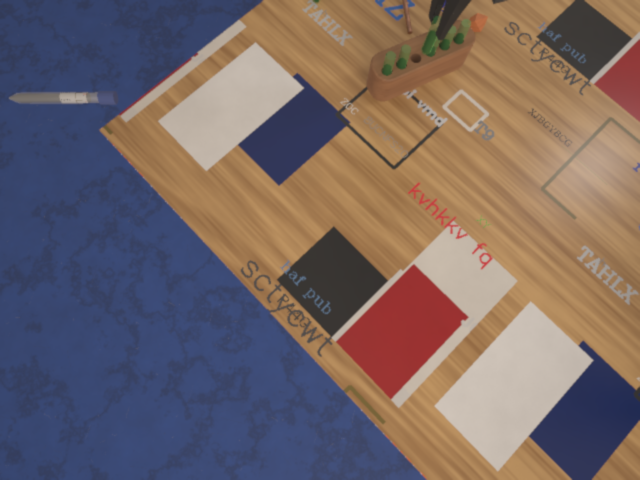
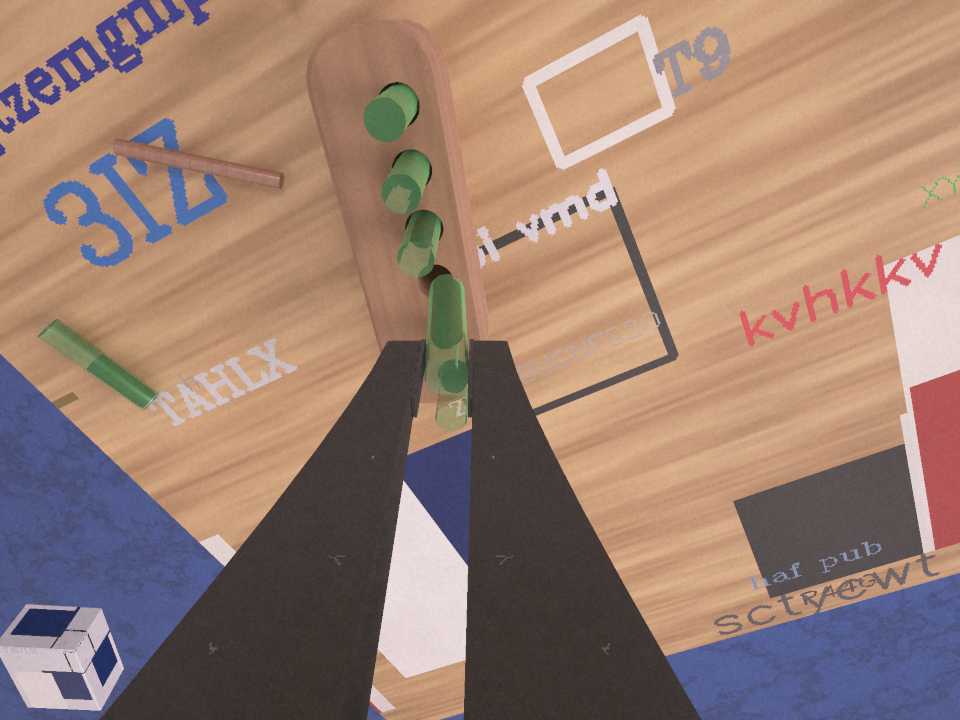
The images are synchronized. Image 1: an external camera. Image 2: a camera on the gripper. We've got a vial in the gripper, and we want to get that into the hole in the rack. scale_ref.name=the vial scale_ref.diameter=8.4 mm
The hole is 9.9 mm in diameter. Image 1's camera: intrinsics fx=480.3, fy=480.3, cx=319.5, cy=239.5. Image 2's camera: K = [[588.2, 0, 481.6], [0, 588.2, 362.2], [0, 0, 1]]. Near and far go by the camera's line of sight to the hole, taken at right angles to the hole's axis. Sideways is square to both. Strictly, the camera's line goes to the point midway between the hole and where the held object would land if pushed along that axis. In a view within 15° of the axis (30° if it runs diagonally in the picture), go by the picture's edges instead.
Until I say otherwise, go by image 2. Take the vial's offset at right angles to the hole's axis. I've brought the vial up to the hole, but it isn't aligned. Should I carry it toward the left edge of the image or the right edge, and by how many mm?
The left edge, 3.3 mm
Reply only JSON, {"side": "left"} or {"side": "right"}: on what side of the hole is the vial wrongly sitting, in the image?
{"side": "right"}
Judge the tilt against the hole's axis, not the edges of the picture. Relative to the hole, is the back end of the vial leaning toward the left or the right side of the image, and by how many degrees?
Toward the right side, 3 degrees
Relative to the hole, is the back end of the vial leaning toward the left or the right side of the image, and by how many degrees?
Toward the right side, 3 degrees
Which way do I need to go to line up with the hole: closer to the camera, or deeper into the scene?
Deeper into the scene.
